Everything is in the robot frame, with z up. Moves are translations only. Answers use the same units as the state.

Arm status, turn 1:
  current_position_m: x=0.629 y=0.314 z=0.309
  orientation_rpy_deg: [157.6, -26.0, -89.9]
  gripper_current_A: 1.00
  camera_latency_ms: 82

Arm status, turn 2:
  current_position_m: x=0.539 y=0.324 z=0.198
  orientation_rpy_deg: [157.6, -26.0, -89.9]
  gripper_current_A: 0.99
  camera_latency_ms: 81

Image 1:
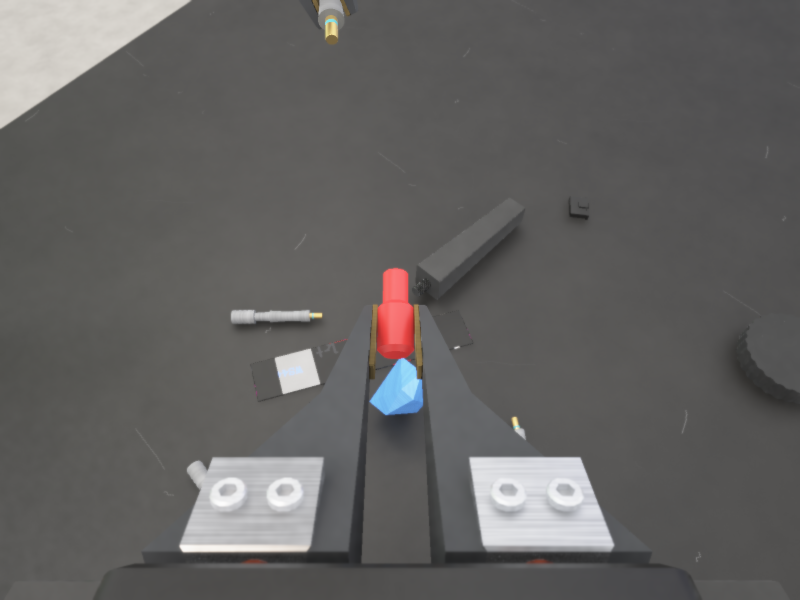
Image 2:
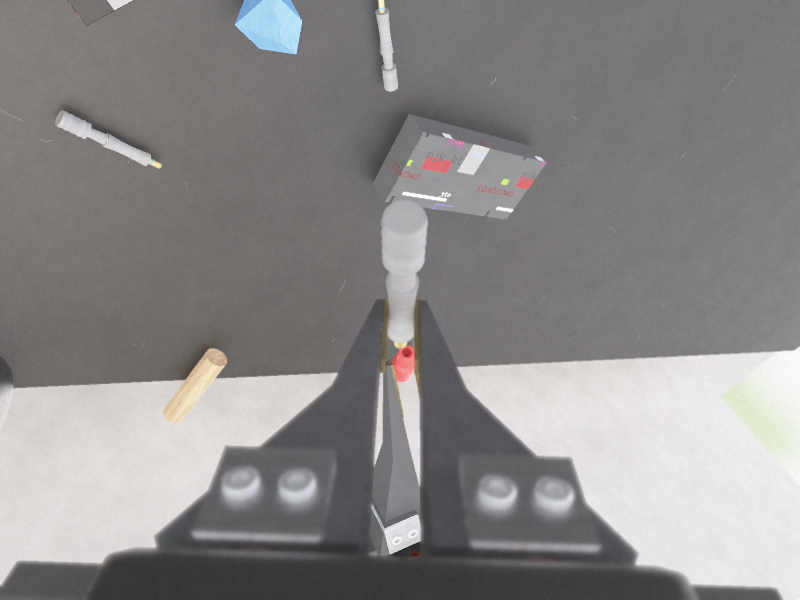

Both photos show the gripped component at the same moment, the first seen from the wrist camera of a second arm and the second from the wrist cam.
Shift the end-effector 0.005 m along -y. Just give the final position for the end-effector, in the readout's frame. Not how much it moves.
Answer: x=0.539 y=0.319 z=0.198
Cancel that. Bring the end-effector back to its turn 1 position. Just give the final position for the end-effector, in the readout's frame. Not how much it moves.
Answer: x=0.629 y=0.314 z=0.309
